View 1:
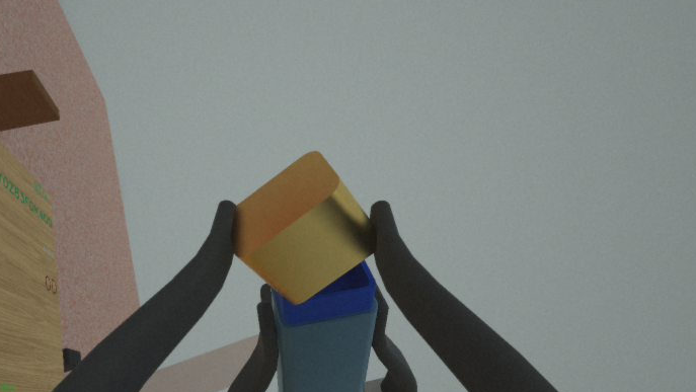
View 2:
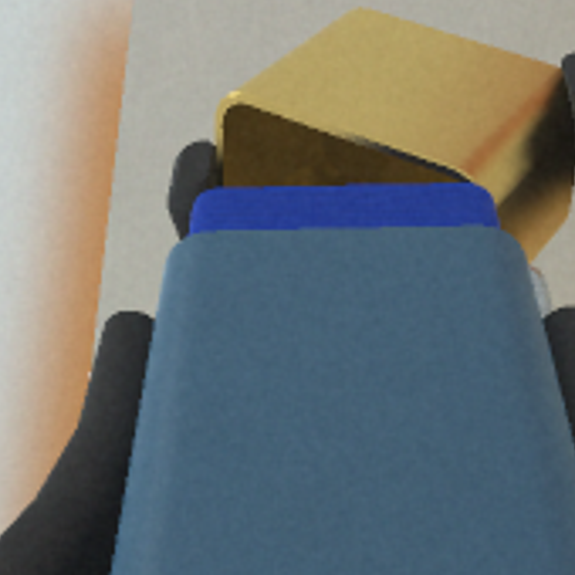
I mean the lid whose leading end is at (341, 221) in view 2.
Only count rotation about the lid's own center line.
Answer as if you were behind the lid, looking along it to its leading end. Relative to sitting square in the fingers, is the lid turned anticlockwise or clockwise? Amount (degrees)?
20° anticlockwise
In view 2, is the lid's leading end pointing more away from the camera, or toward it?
toward
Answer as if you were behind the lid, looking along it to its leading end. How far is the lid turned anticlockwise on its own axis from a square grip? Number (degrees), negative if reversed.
20
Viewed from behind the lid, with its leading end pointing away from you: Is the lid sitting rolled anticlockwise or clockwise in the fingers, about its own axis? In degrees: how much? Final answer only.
20° anticlockwise
